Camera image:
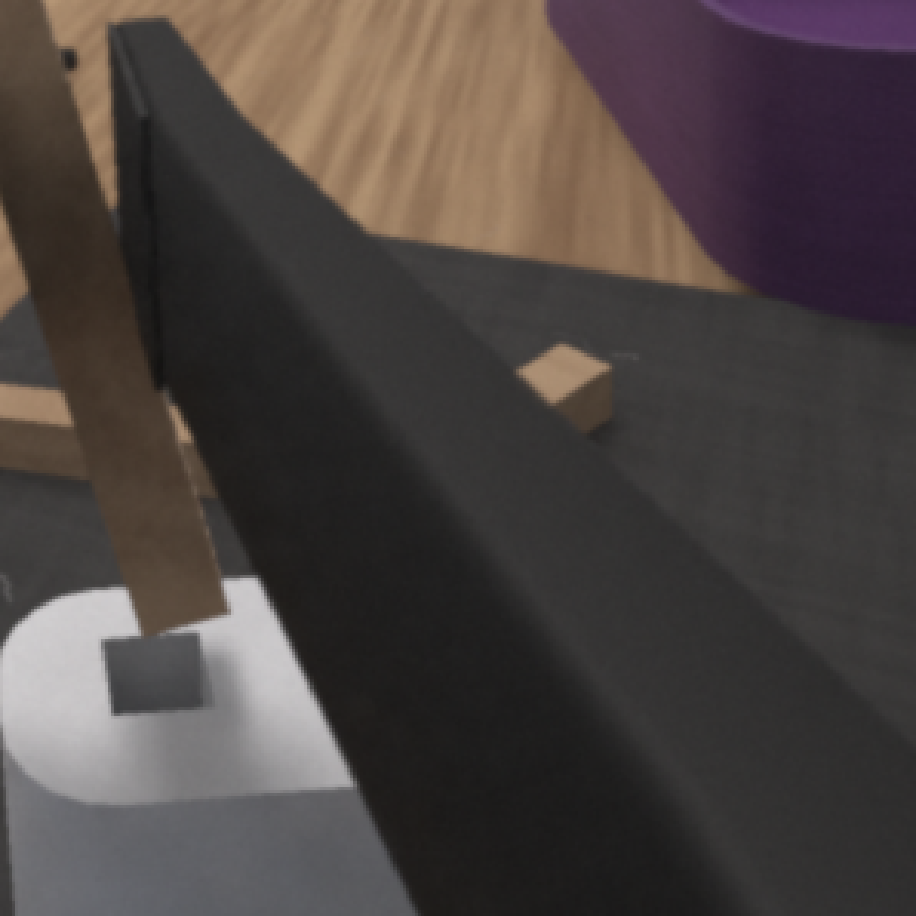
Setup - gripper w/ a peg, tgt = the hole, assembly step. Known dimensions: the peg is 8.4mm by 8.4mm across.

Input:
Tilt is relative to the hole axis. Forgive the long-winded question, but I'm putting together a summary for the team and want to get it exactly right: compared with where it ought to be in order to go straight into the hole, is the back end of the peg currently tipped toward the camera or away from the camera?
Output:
Toward

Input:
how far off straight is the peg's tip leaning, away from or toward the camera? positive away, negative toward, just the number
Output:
+4°

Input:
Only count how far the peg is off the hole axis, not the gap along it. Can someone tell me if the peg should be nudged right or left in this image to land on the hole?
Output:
It should be nudged left.

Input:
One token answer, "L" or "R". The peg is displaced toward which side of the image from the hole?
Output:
R

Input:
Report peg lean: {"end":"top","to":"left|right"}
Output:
{"end":"top","to":"left"}

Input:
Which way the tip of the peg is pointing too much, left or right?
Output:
It points too much to the right.

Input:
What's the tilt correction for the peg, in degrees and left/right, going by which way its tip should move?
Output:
12° left

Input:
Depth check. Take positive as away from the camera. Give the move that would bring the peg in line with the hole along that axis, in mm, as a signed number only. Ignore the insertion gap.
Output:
-1.3
